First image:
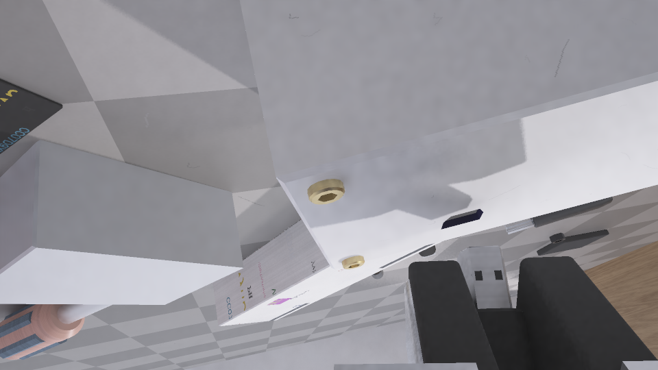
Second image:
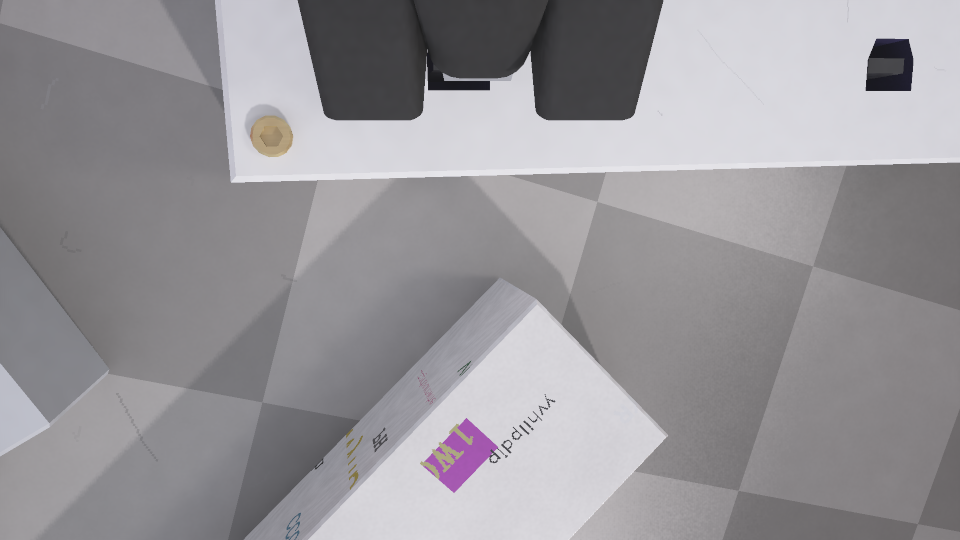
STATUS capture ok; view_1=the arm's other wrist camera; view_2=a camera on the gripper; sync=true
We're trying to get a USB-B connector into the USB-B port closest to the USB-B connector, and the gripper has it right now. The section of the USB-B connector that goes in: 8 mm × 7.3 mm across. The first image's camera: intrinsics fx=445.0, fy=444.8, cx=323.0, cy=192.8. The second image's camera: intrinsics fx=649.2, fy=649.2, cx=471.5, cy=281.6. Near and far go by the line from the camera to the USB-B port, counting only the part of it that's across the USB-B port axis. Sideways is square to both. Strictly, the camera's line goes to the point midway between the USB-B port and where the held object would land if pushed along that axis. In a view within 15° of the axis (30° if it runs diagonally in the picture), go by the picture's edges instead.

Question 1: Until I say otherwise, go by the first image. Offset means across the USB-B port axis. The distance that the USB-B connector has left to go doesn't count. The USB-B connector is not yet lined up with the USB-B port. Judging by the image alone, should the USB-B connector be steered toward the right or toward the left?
Toward the left
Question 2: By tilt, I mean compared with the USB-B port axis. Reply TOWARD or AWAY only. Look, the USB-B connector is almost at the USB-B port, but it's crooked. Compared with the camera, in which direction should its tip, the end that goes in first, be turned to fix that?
TOWARD
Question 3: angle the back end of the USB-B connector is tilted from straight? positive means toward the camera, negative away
+6.5°
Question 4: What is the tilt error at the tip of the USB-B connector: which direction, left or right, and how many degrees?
Right, 11.1°
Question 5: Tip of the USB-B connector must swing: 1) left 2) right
1
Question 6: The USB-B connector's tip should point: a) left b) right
a
